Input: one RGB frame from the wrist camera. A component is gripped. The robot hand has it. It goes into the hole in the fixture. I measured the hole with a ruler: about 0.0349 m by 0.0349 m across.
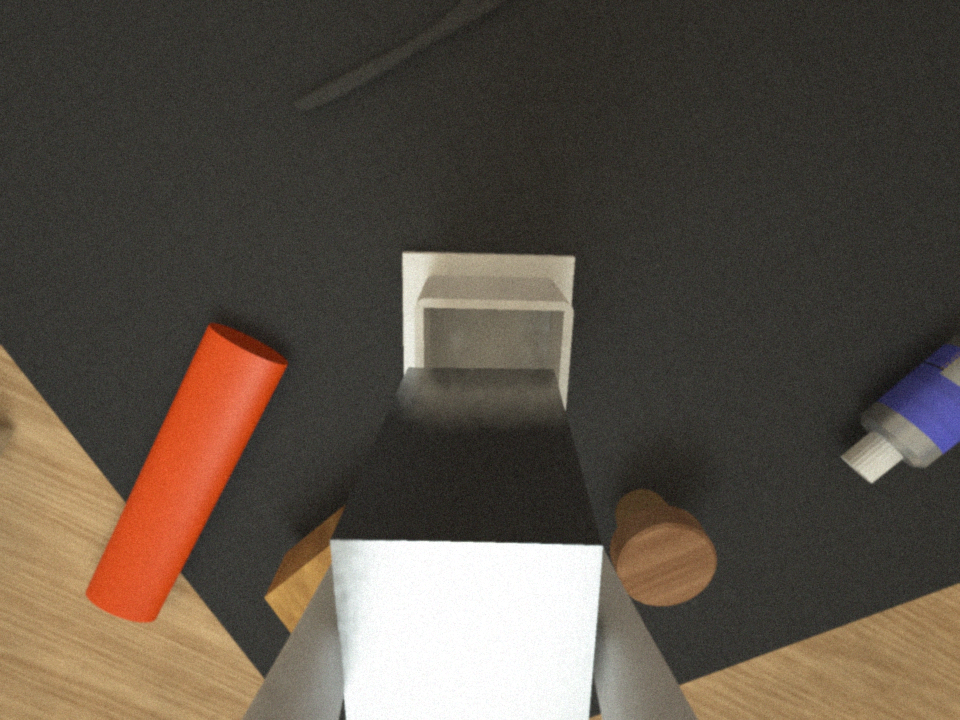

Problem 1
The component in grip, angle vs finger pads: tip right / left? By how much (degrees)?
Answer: 2° right

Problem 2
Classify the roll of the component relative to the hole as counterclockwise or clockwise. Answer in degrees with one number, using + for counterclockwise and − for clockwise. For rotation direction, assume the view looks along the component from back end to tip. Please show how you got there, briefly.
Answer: Across its tip, its midline runs from (410, 433) to (550, 435)
Matched to the hole, that would run from (410, 431) to (550, 436)
So it's rolled about 1° counterclockwise
Answer: 1

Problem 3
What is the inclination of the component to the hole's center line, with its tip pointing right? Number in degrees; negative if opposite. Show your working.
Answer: Tip at (480, 434)
50 mm back along its center line: (471, 571)
If it were straight, that would be at (484, 571)
The difference has a component of 13.1 px left
At about 6.16 px/mm, that's 13.1 / 6.16 = 2.1 mm
Its back end leans asin(2.1 / 50) = 2° that way, so its tip points right
Answer: 2

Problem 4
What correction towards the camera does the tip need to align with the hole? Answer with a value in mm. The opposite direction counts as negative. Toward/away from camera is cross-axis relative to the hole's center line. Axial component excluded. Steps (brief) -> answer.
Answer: Tip at (480, 434), hole at (491, 375)
Gap along the axis ≈ 10.5 mm
Pushed straight in, it lands at (479, 416)
Its miss has a component of 40.5 px farther from the camera
Scale that way ≈ 3.56 px/mm
Offset = 40.5 / 3.56 = 11.4 mm
Answer: 11.4

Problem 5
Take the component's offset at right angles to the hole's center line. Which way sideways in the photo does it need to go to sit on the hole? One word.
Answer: right

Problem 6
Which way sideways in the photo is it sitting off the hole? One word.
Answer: left

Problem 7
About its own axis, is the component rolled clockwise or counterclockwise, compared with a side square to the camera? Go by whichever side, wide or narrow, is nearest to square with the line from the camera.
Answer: Counterclockwise
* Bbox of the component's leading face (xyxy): [408, 367, 553, 496]
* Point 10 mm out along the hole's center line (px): (493, 389)
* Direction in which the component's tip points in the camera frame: [0.03, -0.31, 0.95]
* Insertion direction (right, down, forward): [-0.01, -0.31, 0.95]
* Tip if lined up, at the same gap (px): (493, 390)
